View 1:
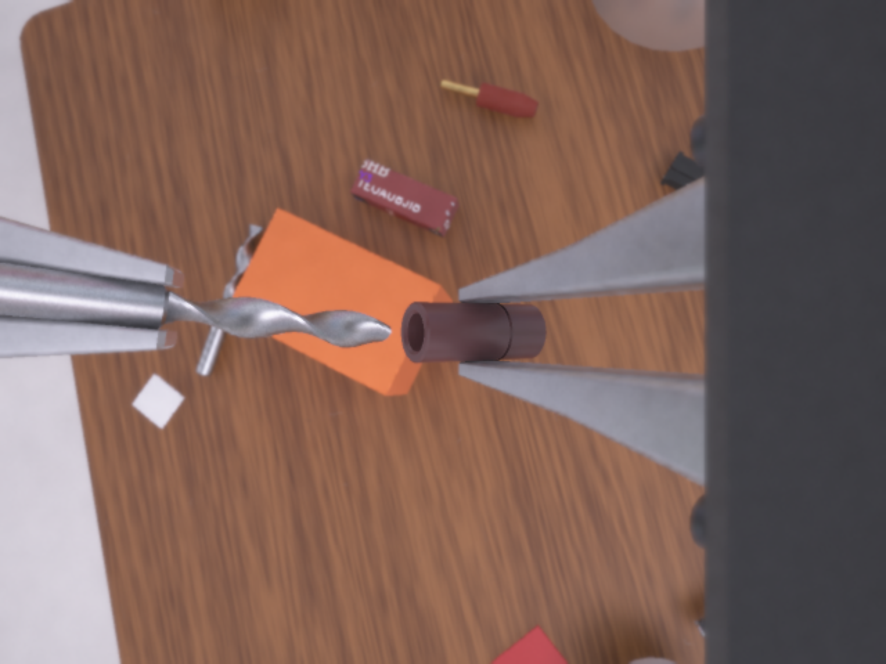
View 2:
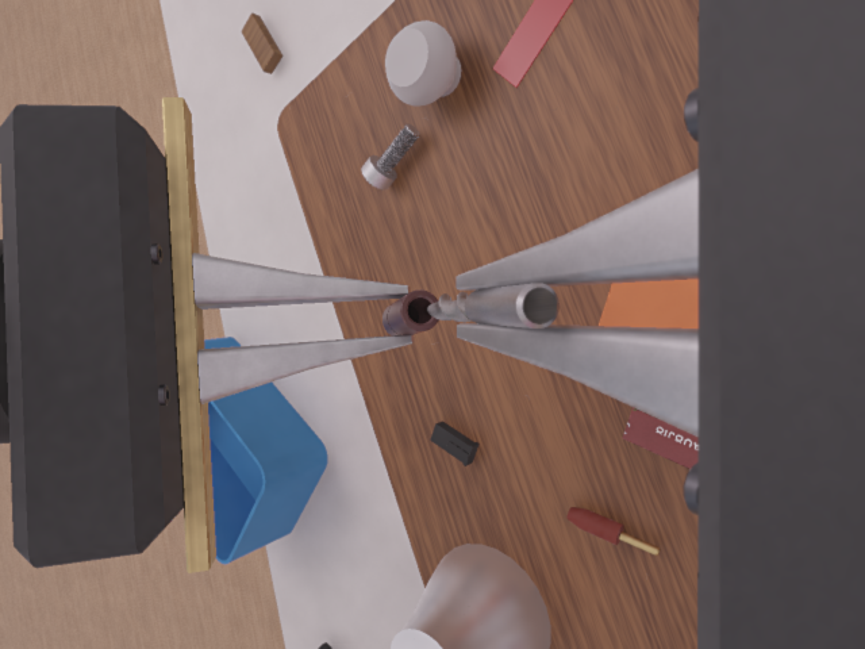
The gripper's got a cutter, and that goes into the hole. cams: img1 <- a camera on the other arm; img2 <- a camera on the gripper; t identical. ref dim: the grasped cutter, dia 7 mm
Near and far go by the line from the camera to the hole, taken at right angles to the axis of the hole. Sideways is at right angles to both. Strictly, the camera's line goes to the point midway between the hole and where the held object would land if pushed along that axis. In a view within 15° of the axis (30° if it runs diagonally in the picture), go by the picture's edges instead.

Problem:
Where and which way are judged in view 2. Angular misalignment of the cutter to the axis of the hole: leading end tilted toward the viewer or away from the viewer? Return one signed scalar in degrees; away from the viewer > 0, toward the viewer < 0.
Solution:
6

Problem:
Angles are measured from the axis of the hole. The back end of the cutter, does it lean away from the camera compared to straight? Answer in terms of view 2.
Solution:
No

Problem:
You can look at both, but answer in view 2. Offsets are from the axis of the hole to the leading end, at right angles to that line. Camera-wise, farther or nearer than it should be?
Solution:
Farther

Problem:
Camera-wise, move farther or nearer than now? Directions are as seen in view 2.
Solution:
Nearer

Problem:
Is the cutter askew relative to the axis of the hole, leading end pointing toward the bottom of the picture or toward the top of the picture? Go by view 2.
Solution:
up

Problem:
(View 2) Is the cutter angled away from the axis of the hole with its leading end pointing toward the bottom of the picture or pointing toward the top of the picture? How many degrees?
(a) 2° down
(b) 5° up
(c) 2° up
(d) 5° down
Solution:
b
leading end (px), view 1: (382, 333)
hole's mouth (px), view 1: (413, 332)
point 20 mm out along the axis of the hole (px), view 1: (310, 333)
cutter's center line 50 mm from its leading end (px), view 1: (76, 297)
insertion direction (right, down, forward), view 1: [0.87, -0.01, 0.50]
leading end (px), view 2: (439, 307)
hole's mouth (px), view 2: (421, 310)
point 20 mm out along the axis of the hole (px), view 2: (441, 301)
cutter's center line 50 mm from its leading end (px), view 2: (498, 306)
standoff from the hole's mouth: 4.7 mm
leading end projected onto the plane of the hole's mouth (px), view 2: (434, 309)
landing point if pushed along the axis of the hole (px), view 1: (404, 333)

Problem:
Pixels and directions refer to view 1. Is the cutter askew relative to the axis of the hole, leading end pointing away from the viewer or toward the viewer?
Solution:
away

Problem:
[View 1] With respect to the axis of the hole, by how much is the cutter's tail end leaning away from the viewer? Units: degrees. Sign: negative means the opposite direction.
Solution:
-4
